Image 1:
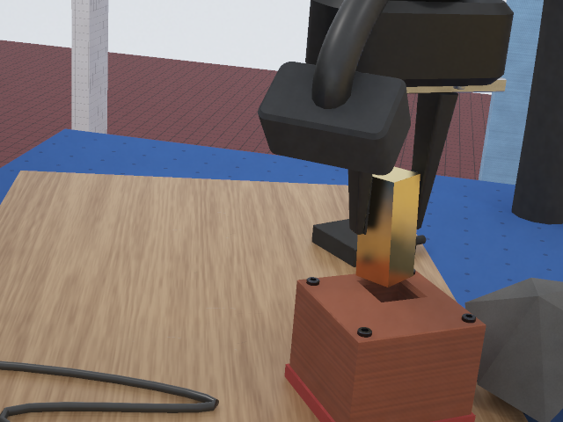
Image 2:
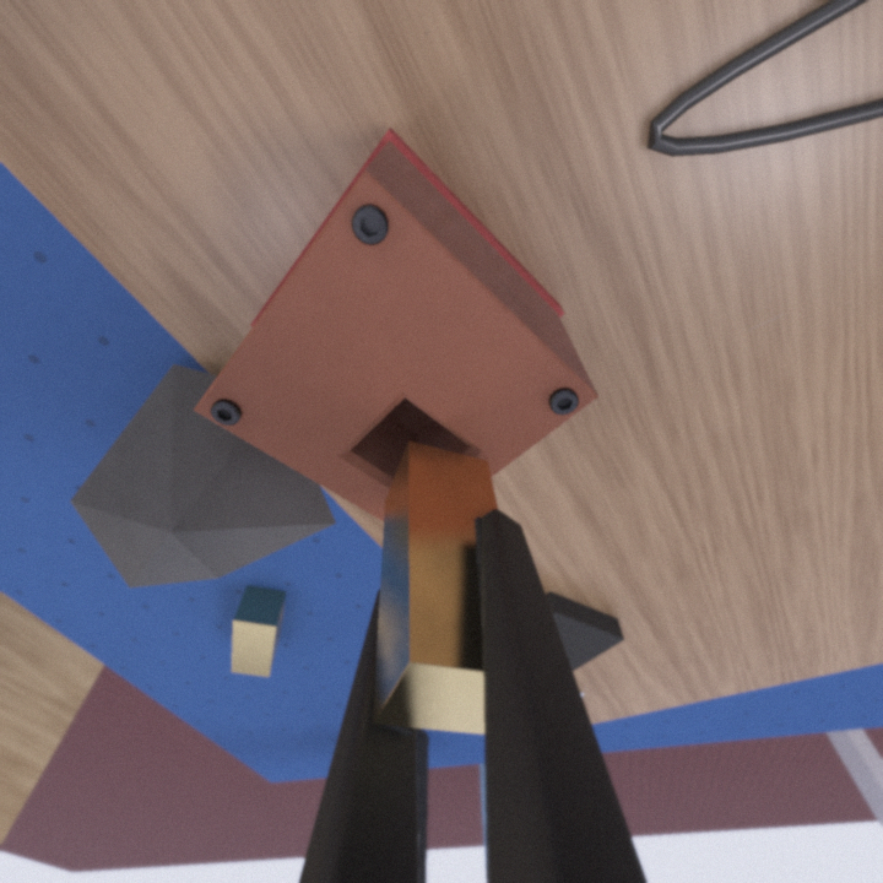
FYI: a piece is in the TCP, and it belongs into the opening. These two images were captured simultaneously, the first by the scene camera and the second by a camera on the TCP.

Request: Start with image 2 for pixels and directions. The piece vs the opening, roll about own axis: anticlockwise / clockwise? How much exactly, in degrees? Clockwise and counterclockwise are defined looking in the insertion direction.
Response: 23° anticlockwise
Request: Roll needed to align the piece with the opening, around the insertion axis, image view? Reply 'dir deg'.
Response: cw 23
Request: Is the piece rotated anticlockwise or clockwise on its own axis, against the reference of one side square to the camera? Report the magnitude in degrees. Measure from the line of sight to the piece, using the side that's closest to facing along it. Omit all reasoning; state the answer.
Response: 23° clockwise
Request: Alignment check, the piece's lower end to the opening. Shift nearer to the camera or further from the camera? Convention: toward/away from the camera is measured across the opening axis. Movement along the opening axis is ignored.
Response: Nearer
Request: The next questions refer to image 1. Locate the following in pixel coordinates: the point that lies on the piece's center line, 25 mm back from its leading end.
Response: [387, 225]
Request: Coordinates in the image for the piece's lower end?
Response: [384, 275]
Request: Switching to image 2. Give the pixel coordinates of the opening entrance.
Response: [409, 453]
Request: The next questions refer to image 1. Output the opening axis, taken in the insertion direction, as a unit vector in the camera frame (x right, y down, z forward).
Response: [-0.08, 0.94, 0.34]
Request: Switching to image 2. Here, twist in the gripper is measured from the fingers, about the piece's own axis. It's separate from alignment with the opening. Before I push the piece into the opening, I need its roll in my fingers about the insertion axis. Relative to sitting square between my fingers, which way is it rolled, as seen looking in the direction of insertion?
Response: Counterclockwise
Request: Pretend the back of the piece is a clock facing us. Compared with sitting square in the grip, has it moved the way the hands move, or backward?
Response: It has moved backward, 23°.
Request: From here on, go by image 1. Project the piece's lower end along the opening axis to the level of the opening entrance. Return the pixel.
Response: [383, 281]
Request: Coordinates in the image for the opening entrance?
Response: [391, 288]
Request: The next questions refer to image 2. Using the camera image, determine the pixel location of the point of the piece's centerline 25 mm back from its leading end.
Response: [441, 567]
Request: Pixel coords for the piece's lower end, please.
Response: [435, 481]
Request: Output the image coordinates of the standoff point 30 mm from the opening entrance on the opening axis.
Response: [401, 557]
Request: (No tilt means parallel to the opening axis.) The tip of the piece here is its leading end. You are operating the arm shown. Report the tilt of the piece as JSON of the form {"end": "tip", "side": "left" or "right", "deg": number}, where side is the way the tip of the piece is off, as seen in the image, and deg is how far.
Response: {"end": "tip", "side": "left", "deg": 3}
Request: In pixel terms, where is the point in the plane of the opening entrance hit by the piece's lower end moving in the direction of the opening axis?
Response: [435, 473]
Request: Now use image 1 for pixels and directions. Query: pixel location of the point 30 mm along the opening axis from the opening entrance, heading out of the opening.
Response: [399, 228]
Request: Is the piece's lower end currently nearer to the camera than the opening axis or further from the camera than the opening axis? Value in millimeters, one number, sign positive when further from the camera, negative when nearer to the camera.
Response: 7.6
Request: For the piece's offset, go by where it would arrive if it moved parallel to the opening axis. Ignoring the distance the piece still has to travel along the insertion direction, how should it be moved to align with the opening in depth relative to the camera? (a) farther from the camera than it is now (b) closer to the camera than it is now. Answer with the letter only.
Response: b
